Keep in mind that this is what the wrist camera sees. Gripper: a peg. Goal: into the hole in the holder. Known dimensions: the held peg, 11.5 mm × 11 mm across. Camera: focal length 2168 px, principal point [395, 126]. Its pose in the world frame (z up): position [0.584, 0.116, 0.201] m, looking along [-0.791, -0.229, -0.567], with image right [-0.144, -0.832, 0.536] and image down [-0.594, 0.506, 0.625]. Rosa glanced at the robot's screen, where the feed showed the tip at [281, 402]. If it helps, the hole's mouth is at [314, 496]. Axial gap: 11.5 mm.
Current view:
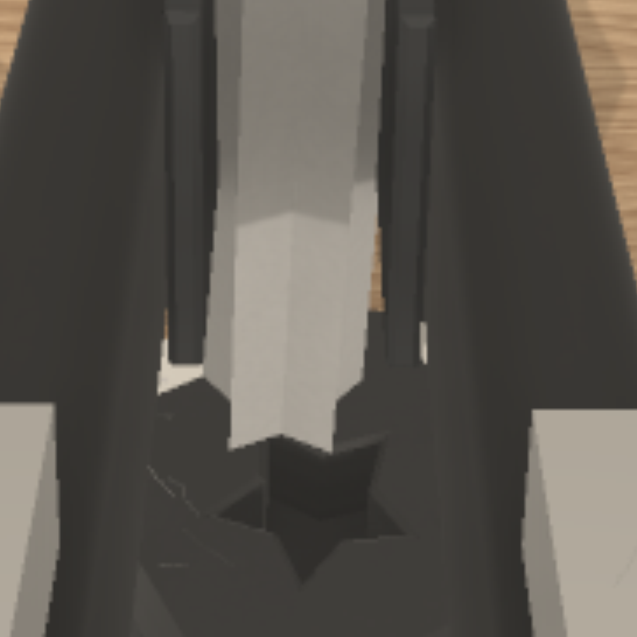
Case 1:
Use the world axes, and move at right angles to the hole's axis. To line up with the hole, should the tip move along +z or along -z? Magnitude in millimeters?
1 mm +z
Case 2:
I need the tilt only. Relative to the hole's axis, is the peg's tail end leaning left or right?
Right
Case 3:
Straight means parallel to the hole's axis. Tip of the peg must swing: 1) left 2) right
2
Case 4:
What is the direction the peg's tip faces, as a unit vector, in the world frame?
[-0.96, 0.27, 0.03]
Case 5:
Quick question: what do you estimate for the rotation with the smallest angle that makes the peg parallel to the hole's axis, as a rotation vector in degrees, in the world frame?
[0, 0, 2]
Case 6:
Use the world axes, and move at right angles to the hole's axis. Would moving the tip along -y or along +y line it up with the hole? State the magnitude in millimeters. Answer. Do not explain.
2 mm -y
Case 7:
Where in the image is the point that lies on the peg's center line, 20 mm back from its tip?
[292, 205]
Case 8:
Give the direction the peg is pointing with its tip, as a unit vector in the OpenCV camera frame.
[-0.07, 0.73, 0.68]
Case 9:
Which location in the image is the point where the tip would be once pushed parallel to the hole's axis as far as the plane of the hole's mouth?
[280, 498]
